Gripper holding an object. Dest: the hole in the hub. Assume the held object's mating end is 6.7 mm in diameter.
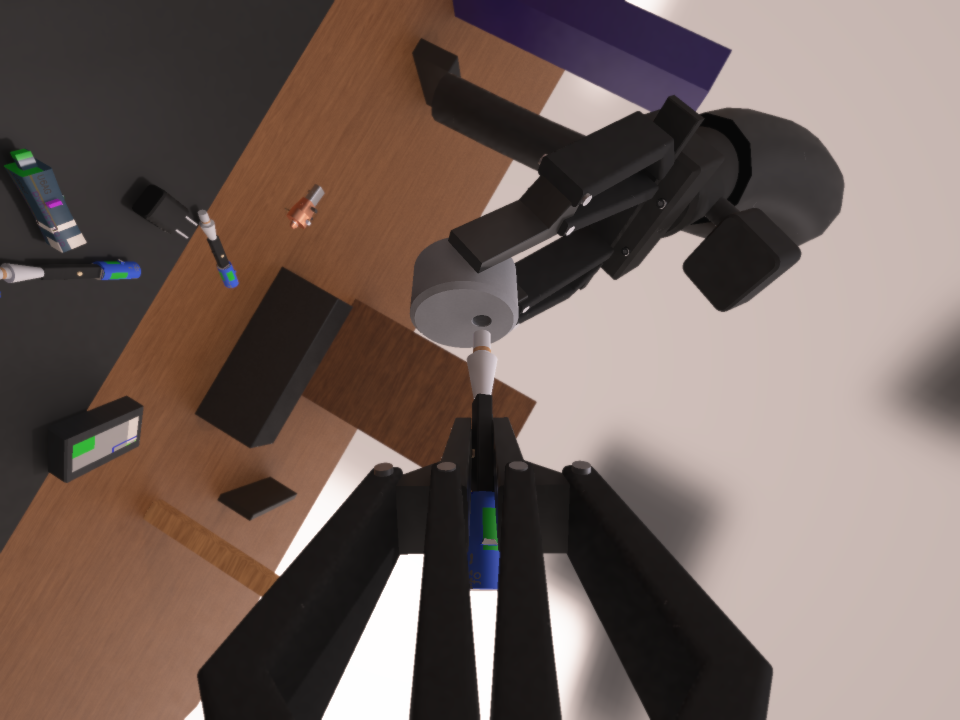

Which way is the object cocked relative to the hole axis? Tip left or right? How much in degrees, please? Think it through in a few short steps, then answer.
Tip at (481, 334)
50 mm back along its center line: (482, 460)
If it were straight, that would be at (483, 460)
The difference has a component of 0.8 px left
At about 3.06 px/mm, that's 0.8 / 3.06 = 0.3 mm
Its tail end leans asin(0.3 / 50) = 0° that way
Answer: 0°

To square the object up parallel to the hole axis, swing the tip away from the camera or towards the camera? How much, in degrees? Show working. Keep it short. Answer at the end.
If it were straight, the object would be seen about 56° from end-on
It's seen about 56° from end-on
Its tail end leans 56 - 56 = 0°
Answer: 0°

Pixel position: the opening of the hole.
(481, 321)

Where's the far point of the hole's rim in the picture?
(481, 326)

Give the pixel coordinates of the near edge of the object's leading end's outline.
(481, 329)

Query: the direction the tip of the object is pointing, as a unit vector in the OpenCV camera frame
[0.00, -0.86, 0.51]
